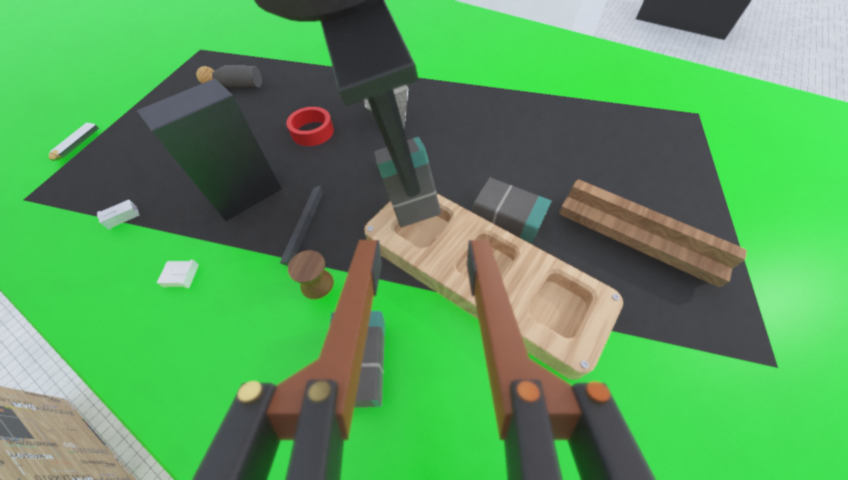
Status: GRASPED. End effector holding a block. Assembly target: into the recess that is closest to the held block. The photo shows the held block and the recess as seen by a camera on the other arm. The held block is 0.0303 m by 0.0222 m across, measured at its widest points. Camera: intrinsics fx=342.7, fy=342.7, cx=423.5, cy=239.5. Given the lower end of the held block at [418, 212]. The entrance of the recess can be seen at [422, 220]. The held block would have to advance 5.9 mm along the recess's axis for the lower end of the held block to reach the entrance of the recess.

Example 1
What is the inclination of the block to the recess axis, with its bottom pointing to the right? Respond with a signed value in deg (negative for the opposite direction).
12
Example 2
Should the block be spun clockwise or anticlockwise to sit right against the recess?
anticlockwise
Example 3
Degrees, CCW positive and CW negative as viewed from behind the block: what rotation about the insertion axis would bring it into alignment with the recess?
39°
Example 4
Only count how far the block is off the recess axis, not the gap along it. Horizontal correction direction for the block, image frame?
right
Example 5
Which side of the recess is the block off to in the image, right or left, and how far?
Left, 3.0 mm
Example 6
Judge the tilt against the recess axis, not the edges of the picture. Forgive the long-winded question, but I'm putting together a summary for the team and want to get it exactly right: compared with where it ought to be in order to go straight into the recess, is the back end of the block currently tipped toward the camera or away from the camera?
Away
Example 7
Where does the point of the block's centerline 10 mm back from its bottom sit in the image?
[414, 201]
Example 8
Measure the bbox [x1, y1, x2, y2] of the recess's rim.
[389, 195, 454, 249]
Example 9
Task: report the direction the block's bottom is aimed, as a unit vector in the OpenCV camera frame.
[0.24, 0.76, 0.61]
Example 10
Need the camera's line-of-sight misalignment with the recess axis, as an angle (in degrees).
37 deg
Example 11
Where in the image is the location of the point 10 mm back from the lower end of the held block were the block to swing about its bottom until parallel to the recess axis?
[417, 203]
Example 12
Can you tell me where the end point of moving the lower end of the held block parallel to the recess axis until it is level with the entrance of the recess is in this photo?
[418, 218]
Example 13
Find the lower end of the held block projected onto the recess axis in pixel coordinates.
[422, 215]
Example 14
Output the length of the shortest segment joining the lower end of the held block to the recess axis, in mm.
4.0 mm
